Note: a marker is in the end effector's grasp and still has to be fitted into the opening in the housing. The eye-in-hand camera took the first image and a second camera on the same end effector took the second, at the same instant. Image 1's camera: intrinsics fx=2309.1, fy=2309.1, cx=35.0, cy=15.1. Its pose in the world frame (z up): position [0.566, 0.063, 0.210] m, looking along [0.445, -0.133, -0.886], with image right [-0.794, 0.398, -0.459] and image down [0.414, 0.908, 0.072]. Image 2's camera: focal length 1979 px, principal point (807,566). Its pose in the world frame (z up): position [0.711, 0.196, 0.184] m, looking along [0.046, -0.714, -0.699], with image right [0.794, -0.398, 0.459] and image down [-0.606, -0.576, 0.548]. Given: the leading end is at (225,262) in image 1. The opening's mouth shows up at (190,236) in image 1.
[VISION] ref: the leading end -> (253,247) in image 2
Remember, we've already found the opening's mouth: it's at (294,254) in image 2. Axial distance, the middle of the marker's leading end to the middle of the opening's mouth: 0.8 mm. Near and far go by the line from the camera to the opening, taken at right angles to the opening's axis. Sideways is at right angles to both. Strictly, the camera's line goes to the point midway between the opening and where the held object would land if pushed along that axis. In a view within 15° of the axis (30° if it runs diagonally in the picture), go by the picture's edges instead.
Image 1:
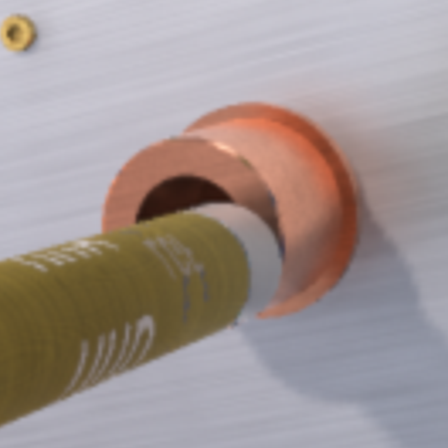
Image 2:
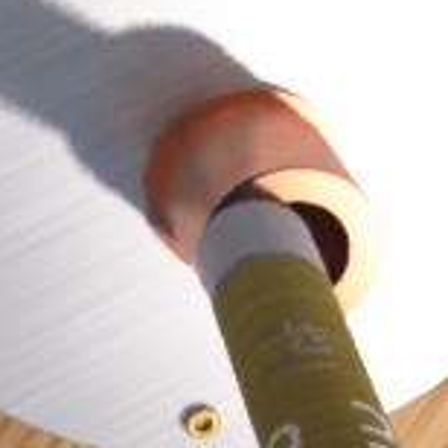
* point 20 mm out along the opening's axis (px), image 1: (123,262)
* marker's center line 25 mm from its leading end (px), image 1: (159,285)
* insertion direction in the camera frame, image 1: [0.46, -0.07, 0.89]
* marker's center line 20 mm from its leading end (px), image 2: (284,328)
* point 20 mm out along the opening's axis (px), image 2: (337,323)
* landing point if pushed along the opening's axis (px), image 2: (251,245)
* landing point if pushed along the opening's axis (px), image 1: (228,261)
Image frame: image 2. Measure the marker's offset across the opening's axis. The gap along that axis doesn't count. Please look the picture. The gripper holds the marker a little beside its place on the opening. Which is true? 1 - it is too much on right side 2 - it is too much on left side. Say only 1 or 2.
2
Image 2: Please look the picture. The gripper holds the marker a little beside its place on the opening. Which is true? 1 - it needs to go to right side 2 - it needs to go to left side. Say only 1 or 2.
1
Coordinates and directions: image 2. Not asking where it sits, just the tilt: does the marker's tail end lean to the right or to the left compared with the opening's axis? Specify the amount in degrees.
6° left
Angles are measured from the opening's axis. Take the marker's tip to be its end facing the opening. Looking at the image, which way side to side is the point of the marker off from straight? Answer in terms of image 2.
Right
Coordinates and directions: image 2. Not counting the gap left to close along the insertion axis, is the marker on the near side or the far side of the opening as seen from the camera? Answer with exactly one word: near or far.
near
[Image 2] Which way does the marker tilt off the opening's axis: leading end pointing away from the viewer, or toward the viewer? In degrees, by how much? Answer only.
2° toward
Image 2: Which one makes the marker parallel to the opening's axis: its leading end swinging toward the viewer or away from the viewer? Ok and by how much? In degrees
2° away
